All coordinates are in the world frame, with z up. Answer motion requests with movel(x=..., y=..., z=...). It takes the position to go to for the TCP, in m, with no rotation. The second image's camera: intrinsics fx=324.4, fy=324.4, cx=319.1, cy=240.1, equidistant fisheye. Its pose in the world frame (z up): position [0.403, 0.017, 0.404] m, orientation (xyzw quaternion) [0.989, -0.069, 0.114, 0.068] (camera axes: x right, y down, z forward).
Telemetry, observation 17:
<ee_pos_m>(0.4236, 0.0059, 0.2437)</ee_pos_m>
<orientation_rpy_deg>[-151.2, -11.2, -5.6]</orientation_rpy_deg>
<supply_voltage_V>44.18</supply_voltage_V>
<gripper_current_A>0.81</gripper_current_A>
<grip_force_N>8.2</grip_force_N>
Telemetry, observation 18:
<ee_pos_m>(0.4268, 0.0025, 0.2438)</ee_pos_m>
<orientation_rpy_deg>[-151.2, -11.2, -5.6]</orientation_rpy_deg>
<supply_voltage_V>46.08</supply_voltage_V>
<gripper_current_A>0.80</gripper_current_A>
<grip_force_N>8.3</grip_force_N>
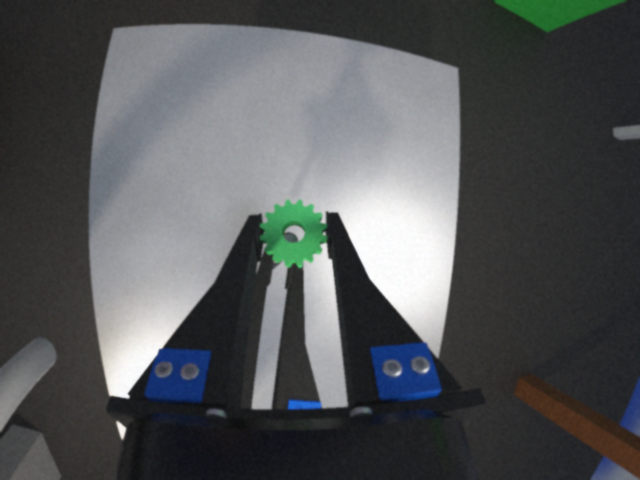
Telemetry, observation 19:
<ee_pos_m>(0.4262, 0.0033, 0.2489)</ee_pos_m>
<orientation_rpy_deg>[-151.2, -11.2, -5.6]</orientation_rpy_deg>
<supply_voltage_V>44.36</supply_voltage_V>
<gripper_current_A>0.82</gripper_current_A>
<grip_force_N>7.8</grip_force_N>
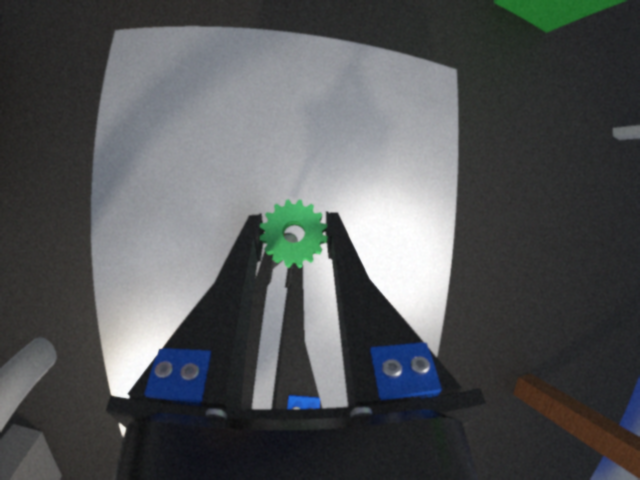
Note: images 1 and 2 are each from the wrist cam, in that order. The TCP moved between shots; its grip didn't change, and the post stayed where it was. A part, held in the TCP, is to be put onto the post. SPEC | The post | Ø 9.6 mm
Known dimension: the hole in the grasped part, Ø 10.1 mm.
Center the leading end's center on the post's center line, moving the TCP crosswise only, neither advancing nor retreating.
movel(x=0.4248, y=0.0025, z=0.2492)

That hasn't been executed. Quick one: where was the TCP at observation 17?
(0.4236, 0.0059, 0.2437)
